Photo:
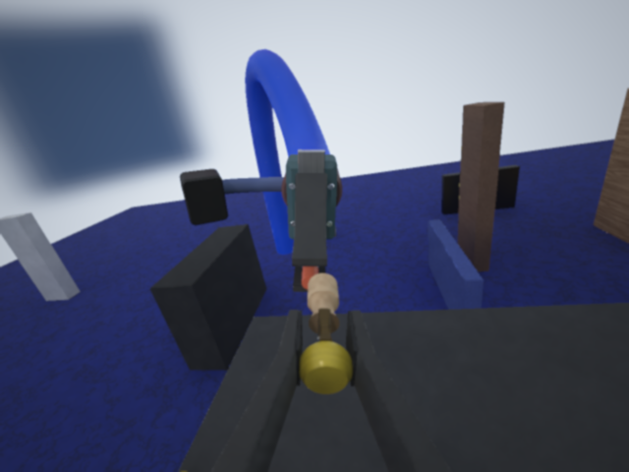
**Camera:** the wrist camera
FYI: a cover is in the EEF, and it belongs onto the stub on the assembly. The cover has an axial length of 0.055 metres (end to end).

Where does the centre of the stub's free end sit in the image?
(310, 283)
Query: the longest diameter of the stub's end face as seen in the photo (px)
17
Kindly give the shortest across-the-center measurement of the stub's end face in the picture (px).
13
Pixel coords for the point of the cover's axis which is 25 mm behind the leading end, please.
(323, 319)
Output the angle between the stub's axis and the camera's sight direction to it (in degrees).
39.6
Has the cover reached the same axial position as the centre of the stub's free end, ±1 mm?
Yes
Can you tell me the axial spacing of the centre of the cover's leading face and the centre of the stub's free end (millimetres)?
0
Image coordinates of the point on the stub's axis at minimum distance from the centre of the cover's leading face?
(310, 283)
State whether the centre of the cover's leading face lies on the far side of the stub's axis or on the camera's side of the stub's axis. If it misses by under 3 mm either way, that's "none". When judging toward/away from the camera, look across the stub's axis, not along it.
none
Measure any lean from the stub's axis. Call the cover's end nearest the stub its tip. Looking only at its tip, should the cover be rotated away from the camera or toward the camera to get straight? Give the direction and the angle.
Toward the camera, 2.6°
